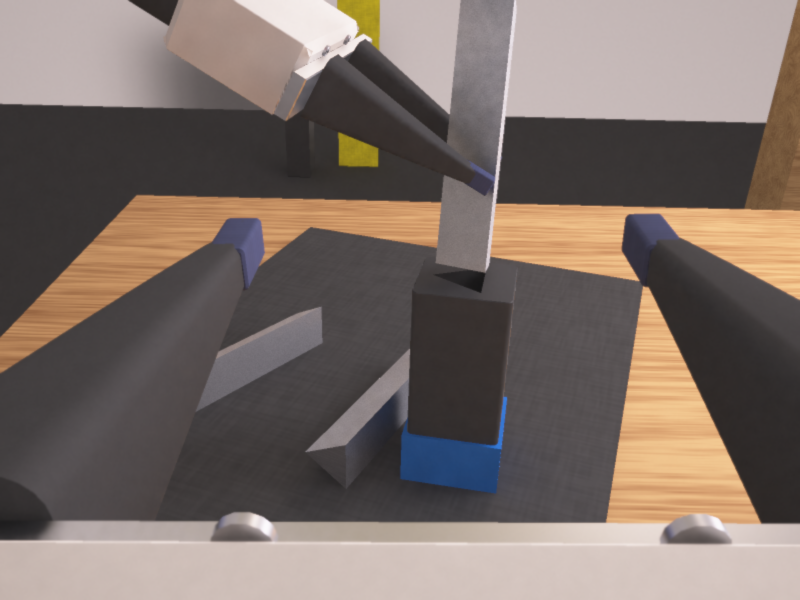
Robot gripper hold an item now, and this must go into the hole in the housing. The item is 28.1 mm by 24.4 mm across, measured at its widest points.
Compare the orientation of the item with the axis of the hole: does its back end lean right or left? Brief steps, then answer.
Tip at (469, 266)
50 mm back along its center line: (481, 158)
If it were straight, that would be at (477, 162)
The difference has a component of 3.1 px right
At about 2.25 px/mm, that's 3.1 / 2.25 = 1.4 mm
Its back end leans asin(1.4 / 50) = 2° that way, so its tip points left
Final answer: Right
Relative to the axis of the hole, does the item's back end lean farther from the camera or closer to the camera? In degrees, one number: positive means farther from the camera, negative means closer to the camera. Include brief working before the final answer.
If it were straight, the item would be seen about 66° from end-on
It's seen about 83° from end-on
Its back end leans 83 - 66 = 17° farther from the camera, so its tip points closer to the camera
Final answer: 17
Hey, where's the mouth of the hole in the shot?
(466, 278)
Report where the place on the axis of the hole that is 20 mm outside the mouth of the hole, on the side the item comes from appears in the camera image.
(469, 239)
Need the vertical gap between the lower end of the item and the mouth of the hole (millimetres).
6.4 mm
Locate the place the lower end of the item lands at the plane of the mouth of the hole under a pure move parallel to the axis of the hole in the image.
(468, 279)
